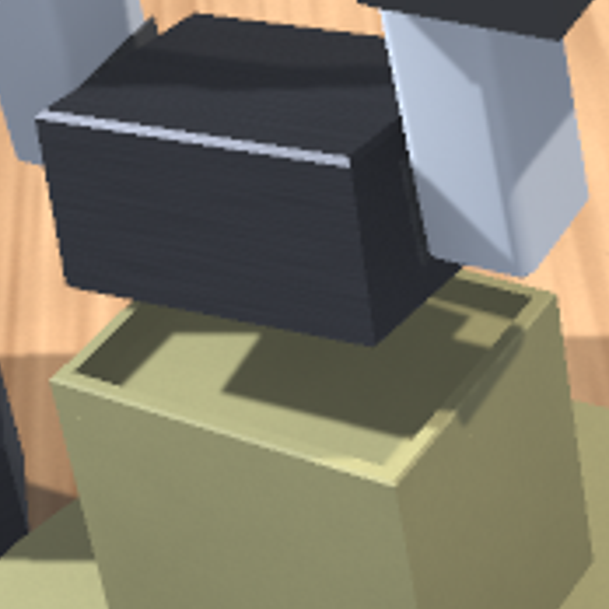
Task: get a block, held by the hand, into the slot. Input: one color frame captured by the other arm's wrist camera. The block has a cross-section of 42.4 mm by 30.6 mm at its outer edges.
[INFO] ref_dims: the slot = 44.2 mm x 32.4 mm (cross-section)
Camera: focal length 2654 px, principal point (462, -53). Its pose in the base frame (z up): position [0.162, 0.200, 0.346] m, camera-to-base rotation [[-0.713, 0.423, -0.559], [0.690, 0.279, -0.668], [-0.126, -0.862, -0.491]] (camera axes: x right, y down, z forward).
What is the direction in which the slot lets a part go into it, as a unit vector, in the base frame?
[0.00, 0.00, -1.00]
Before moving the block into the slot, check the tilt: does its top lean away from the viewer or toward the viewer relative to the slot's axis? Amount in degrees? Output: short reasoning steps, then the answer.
If it were straight, the block would be seen about 55° from end-on
It's seen about 63° from end-on
Its top leans 63 - 55 = 8° away from the viewer, so its lower end points toward the viewer
Answer: Away, 8°
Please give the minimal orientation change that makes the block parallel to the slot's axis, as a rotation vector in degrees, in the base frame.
[-6, 7, 0]
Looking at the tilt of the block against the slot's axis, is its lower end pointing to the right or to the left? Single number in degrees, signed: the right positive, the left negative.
-2
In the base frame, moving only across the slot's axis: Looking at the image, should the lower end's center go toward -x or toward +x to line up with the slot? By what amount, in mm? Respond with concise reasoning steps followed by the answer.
Move to the right ≈ -0.4 mm, along [-0.83, 0.56, 0.00]
Move away from the viewer ≈ -0.5 mm, along [-0.56, -0.83, 0.00]
x: -0.4 × -0.83 + -0.5 × -0.56 = 0.6 mm
Answer: +x, 0.6 mm
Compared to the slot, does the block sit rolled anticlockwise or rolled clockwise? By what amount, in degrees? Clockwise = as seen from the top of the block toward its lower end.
Anticlockwise, 1°
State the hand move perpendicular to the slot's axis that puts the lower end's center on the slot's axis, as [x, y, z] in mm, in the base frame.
[0.6, 0.2, 0.0]
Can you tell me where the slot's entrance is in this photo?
(303, 334)
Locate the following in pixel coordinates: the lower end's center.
(291, 258)
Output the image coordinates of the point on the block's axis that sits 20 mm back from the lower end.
(268, 101)
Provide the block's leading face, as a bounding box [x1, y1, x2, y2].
[75, 181, 506, 347]
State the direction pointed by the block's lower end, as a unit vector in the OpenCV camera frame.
[0.11, 0.93, 0.35]
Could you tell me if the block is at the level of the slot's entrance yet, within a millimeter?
No
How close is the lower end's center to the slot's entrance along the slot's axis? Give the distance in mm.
10.7 mm
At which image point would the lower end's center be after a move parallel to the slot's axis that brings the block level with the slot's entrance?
(306, 331)
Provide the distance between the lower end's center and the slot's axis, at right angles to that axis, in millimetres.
0.6 mm
